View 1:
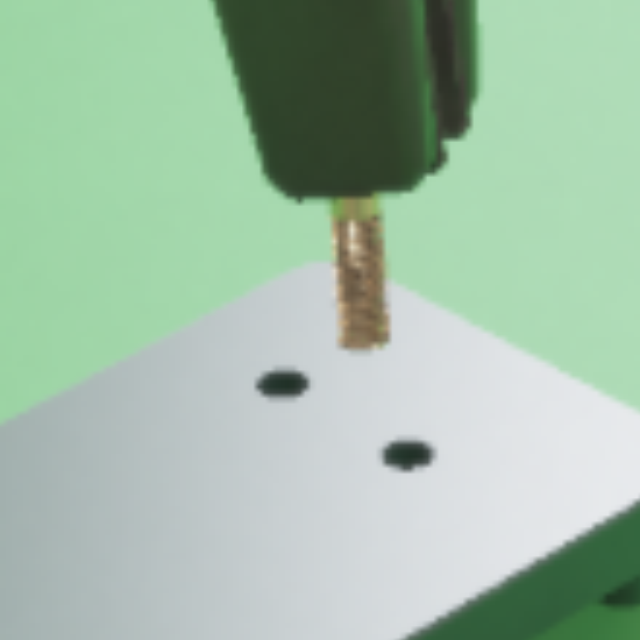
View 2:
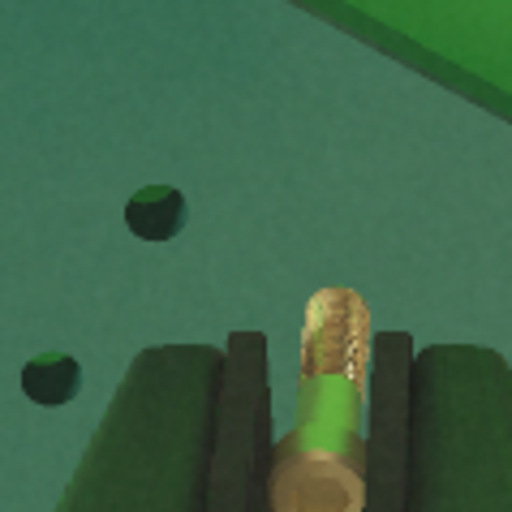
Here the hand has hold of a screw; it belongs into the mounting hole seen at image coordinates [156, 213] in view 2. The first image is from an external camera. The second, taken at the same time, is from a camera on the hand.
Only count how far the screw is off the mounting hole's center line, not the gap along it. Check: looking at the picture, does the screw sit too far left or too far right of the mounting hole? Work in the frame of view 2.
Too far right
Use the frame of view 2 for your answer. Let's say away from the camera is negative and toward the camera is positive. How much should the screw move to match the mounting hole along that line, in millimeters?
+2.7 mm
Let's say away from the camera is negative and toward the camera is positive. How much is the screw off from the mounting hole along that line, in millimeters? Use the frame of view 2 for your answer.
-2.7 mm
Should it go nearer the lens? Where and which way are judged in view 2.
Yes
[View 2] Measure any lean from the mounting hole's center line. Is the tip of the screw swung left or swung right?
It's swung right.
